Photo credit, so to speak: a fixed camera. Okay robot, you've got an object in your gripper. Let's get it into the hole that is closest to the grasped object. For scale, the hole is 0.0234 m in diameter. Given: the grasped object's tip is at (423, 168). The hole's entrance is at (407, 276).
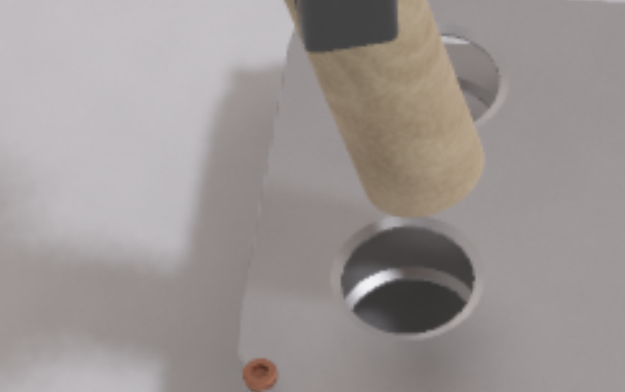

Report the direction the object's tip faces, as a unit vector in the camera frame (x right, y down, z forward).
[0.26, 0.67, 0.70]
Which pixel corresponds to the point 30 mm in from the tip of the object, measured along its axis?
(376, 51)
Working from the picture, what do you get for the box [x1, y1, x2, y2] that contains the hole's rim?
[340, 223, 474, 331]
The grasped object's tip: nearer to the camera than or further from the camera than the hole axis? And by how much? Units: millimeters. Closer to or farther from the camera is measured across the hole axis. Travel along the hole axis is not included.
Further, 2.5 mm
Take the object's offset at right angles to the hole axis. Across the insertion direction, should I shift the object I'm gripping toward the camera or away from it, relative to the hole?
I should shift it toward the camera.
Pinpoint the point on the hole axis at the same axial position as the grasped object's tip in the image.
(402, 181)
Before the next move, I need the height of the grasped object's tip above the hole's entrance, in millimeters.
27.4 mm
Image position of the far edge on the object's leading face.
(421, 121)
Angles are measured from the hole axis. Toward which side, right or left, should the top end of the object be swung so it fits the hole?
right
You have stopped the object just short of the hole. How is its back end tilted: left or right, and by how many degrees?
Left, 13°
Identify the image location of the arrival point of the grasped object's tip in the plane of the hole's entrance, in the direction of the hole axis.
(427, 264)
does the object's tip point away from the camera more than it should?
no
